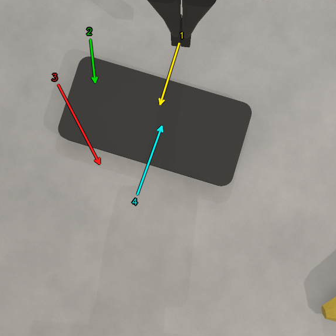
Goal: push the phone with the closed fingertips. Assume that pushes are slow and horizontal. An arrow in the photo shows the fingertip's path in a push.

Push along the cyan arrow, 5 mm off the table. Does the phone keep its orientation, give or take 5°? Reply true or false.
false
